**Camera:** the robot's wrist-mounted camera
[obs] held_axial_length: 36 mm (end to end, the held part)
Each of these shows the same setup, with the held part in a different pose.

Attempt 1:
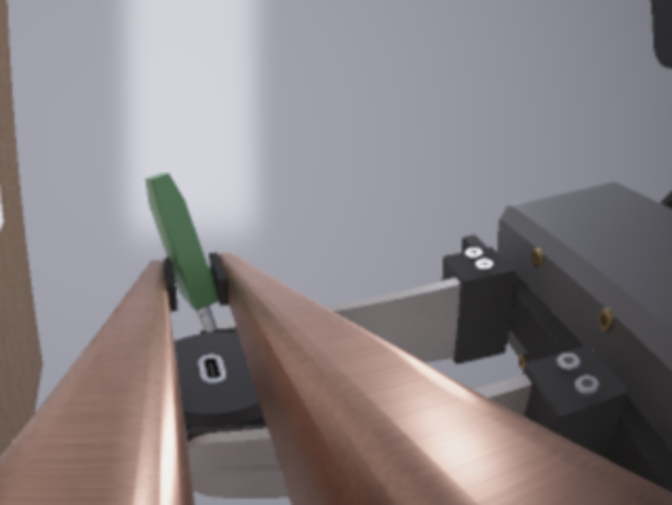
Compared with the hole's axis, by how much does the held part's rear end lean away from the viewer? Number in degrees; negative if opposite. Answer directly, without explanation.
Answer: 7

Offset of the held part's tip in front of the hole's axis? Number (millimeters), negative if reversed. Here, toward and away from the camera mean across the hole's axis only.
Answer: -1

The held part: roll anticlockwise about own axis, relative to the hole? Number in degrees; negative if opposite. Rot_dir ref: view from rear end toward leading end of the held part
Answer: 9

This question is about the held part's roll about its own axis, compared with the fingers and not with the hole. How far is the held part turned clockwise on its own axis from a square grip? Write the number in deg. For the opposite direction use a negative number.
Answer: -8

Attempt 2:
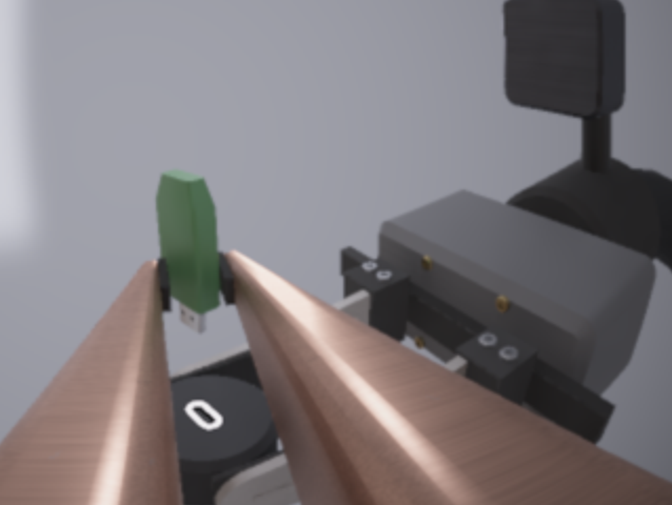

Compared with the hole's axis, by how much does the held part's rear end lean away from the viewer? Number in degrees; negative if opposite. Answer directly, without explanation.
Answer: 0

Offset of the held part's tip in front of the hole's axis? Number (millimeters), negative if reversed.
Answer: -1

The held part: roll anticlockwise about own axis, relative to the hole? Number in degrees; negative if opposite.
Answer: 2

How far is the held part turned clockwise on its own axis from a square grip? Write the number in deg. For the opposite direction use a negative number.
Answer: -29

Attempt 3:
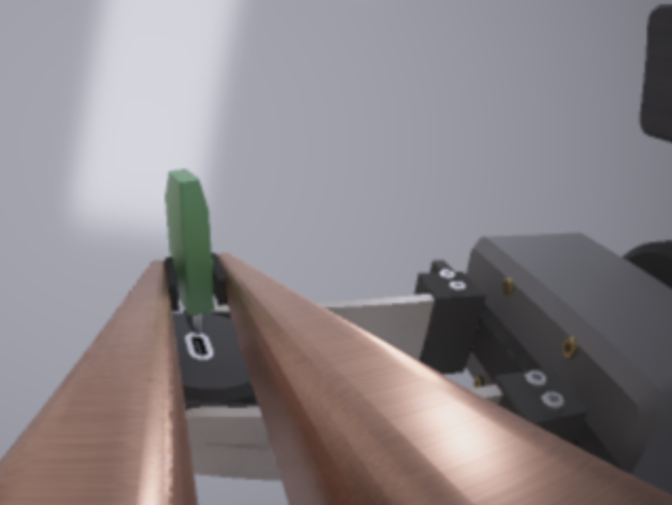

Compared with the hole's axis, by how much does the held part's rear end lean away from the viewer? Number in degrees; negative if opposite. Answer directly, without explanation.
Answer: -2

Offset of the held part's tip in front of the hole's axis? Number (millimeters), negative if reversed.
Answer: 0

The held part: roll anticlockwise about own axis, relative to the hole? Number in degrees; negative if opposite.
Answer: 7

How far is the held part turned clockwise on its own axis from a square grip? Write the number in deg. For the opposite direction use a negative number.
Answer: -10

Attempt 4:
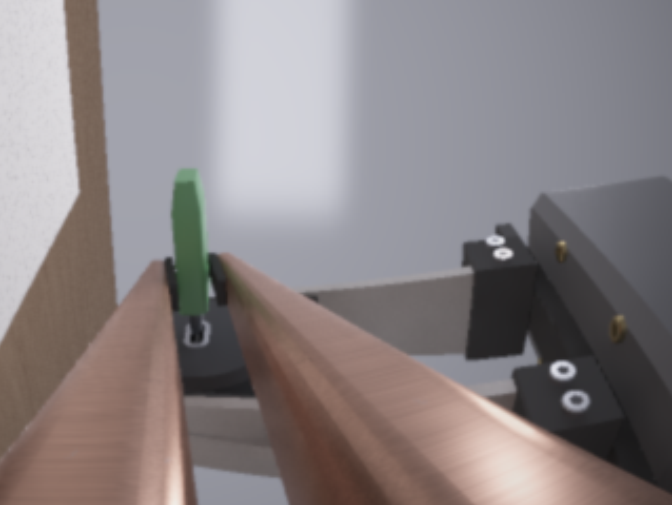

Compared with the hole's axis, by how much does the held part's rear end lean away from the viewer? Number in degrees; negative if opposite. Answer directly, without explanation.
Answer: 0

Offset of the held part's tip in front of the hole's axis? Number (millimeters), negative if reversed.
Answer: 0

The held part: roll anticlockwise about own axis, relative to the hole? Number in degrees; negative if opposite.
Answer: 0

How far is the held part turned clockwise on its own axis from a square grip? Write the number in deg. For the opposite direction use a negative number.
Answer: 11

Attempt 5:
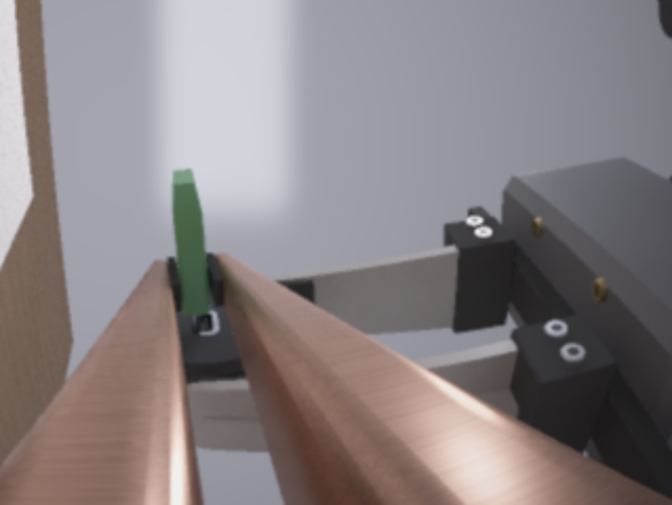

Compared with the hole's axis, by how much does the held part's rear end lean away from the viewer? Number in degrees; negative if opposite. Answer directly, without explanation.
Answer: -1

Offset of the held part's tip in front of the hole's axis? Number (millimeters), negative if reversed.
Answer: 4

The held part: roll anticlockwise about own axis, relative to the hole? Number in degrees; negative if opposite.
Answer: 1

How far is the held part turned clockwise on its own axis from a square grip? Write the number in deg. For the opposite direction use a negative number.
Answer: 3

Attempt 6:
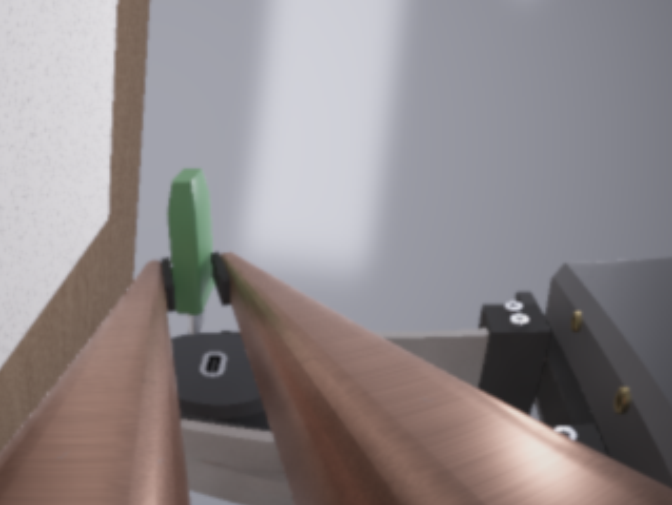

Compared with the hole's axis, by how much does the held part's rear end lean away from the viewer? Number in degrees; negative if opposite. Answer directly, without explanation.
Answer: -5

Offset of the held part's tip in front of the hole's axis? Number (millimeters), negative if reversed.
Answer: 0

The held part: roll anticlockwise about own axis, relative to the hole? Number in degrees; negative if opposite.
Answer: -4

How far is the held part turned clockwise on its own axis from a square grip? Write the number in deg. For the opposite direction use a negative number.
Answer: 20

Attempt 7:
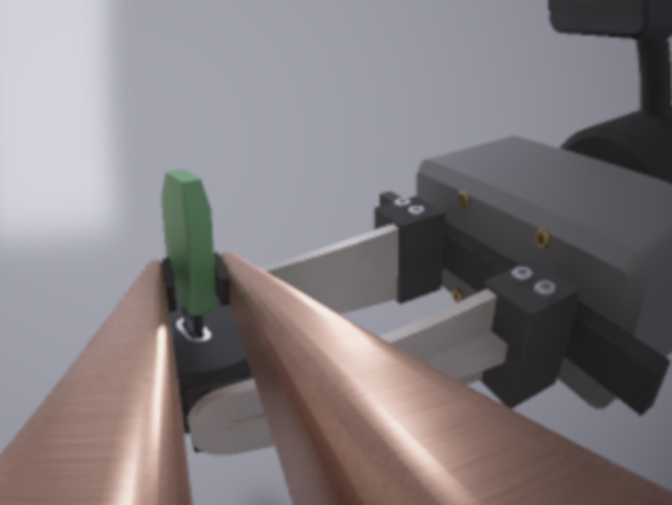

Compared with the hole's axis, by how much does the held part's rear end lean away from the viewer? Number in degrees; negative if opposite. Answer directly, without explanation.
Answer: 0

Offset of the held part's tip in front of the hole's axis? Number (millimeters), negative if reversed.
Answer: 0

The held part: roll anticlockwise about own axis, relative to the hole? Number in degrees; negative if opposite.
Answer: 0

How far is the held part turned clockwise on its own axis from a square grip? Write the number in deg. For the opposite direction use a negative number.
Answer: -17

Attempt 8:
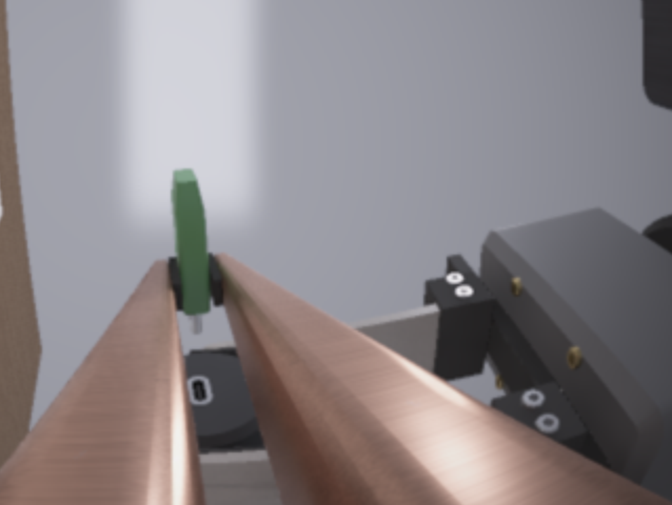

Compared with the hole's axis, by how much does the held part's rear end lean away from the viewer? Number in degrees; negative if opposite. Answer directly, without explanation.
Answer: 0

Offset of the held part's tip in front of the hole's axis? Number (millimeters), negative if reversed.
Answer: 0

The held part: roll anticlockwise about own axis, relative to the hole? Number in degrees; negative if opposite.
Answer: 0

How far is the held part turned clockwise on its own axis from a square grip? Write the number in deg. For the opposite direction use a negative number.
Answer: 0
